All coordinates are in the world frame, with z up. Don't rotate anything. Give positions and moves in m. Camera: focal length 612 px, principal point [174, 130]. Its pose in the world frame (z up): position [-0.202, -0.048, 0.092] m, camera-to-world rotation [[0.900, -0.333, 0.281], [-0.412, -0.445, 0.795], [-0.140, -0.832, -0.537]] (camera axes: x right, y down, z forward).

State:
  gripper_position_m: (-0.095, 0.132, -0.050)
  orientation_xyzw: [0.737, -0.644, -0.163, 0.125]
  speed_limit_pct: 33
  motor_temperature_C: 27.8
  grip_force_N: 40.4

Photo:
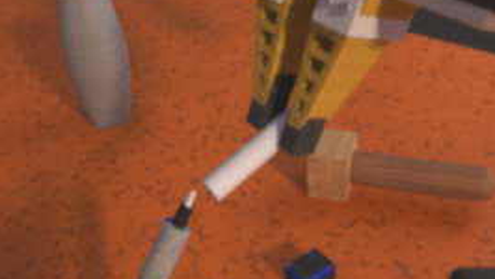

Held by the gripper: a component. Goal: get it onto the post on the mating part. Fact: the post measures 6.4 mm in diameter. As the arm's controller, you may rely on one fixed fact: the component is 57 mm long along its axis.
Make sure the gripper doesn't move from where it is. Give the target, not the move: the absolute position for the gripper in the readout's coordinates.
(-0.095, 0.132, -0.050)
